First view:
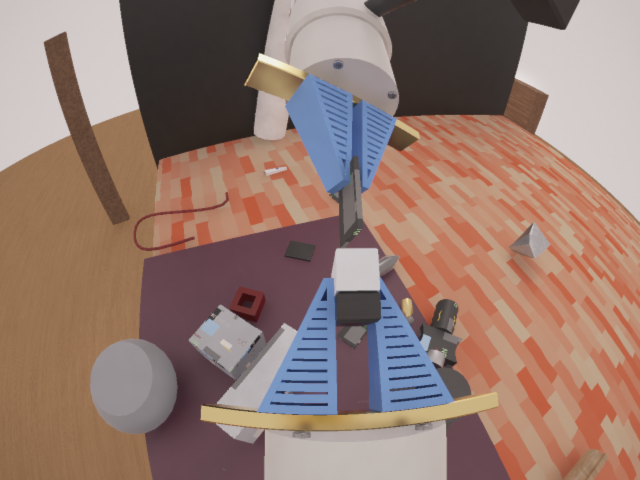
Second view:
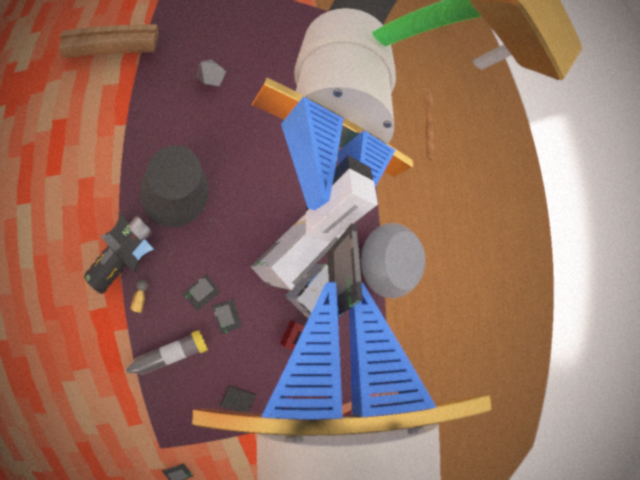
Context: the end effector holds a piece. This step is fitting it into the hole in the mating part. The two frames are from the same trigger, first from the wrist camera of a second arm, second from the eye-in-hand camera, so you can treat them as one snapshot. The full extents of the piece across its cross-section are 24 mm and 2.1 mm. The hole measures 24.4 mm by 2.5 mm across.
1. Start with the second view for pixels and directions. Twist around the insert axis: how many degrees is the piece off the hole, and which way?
11.7°, counterclockwise
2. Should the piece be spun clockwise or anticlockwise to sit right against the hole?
clockwise
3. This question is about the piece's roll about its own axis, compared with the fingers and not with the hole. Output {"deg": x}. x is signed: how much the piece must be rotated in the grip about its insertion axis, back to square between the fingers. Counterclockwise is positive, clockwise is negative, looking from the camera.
{"deg": 20.0}
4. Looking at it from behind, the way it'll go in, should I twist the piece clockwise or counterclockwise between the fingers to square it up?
counterclockwise
